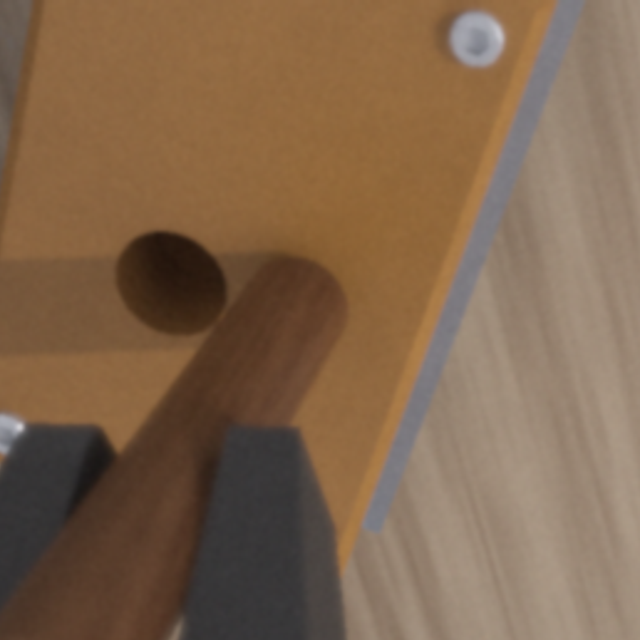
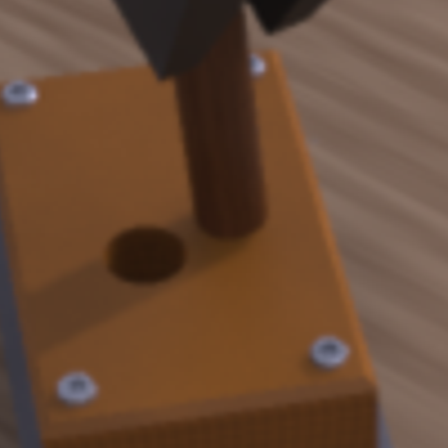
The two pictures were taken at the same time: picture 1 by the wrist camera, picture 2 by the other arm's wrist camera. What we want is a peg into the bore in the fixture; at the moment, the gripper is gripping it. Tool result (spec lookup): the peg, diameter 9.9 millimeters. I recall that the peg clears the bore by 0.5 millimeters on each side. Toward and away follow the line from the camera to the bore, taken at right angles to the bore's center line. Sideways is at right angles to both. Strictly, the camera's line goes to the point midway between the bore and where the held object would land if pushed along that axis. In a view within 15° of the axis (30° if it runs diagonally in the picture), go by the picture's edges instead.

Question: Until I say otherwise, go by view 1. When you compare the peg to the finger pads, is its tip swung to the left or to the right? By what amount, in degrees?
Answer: right, 3°
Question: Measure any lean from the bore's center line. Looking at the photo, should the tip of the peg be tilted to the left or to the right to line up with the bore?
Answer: To the left.
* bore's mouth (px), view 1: [171, 284]
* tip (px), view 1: [298, 305]
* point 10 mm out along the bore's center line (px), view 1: [141, 327]
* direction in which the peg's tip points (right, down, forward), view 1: [0.08, -0.55, 0.83]
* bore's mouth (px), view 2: [145, 255]
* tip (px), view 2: [231, 213]
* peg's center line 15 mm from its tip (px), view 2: [218, 120]
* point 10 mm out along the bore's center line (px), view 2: [138, 194]
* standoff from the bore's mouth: 1.7 mm
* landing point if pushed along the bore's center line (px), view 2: [232, 223]
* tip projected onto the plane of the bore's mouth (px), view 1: [301, 298]
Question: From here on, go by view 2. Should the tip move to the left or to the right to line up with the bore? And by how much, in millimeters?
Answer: left, 11.8 mm
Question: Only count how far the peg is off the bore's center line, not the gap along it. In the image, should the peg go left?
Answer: Yes
